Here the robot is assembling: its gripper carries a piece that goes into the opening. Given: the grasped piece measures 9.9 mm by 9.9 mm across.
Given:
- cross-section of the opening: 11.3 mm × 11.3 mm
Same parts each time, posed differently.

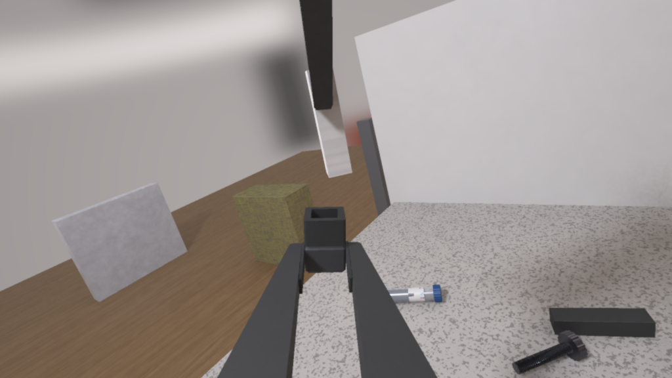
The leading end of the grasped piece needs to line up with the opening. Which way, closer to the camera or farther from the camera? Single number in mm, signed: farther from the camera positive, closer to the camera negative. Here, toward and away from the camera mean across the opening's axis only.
-7.8

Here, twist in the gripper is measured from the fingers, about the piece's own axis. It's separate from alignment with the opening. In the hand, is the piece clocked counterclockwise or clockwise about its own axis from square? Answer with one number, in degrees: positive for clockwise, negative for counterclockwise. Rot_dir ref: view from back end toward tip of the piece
-4

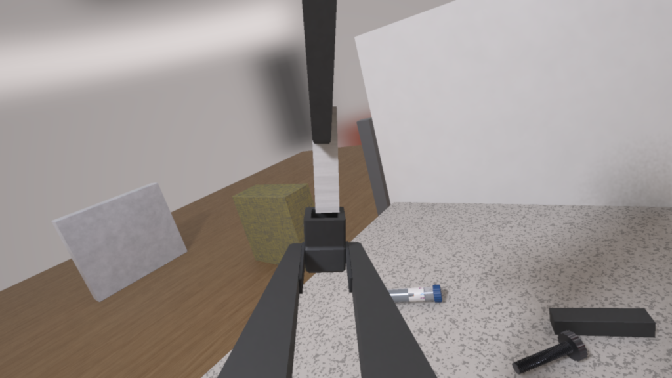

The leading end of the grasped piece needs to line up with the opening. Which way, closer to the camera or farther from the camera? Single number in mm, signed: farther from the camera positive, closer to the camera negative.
-3.7

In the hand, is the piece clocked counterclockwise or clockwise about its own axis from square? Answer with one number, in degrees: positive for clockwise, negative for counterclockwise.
1

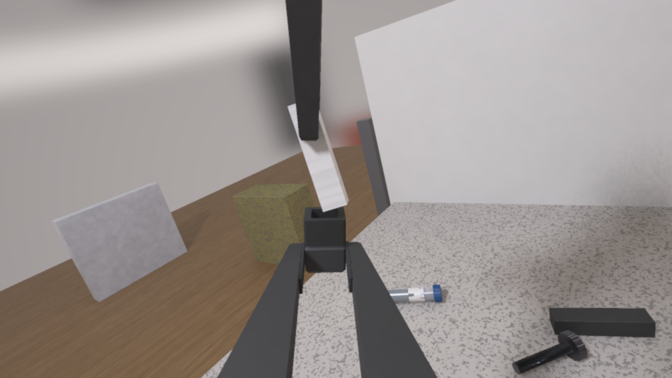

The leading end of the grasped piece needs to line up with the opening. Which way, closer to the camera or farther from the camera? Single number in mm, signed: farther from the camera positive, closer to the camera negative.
3.7

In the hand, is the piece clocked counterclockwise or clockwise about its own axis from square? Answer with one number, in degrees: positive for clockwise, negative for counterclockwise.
6

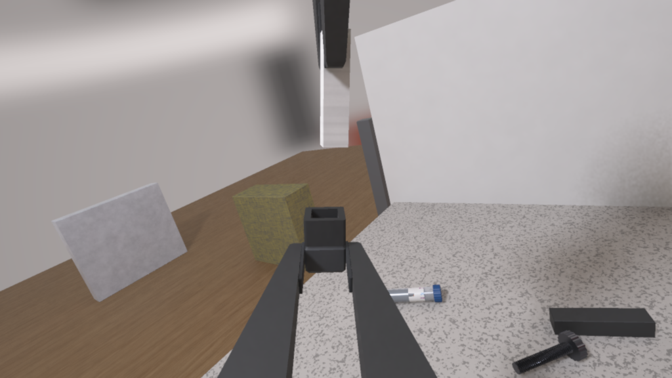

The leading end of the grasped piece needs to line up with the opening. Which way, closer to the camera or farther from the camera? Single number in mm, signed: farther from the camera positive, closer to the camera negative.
-2.3

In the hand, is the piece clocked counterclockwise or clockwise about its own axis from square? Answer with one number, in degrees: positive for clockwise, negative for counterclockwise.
1

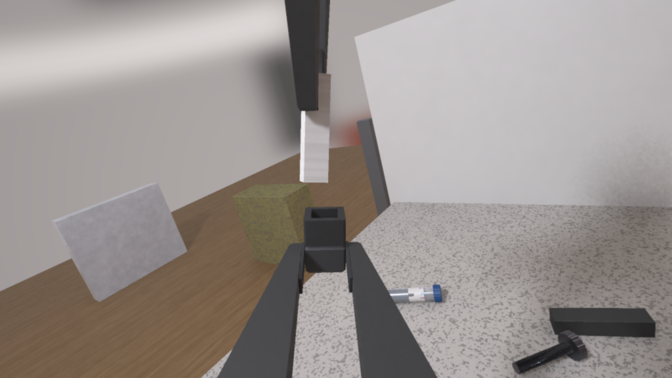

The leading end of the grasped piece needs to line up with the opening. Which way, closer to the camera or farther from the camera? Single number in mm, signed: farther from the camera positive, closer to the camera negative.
-1.9

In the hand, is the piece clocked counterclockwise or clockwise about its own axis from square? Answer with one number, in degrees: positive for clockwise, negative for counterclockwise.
-20
